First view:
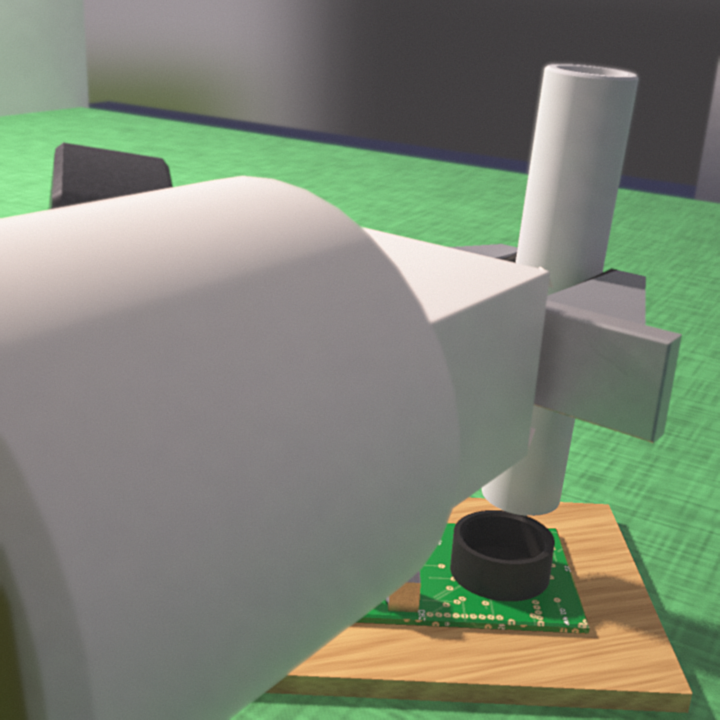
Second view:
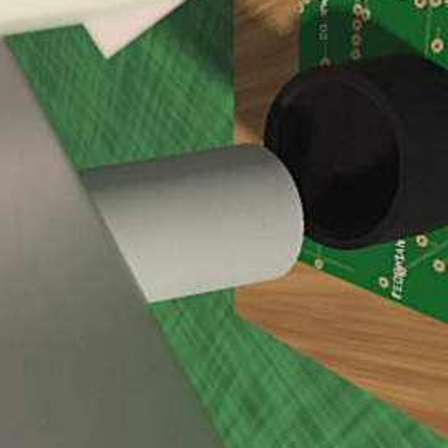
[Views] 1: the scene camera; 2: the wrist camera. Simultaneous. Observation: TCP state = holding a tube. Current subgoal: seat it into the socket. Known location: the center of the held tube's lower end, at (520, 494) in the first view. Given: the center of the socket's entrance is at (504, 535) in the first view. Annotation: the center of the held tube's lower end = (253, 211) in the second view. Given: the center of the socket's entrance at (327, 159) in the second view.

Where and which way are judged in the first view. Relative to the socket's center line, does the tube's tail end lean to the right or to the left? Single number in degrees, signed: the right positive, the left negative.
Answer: 2
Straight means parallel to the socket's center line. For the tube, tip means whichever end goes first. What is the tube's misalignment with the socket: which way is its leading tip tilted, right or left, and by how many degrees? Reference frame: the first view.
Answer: Left, 2 degrees
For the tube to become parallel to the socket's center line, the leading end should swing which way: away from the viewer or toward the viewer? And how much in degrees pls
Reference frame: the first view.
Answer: 1 deg toward
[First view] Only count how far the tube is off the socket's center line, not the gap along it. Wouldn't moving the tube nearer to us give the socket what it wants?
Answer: Yes
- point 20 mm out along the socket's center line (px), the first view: (512, 468)
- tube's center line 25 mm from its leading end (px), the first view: (534, 411)
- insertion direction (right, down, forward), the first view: [-0.05, 0.93, 0.37]
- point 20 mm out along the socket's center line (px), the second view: (202, 184)
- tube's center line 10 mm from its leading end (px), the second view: (193, 222)
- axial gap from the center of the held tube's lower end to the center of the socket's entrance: 8 mm
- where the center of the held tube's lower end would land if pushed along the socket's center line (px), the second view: (302, 201)
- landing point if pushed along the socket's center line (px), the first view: (517, 521)
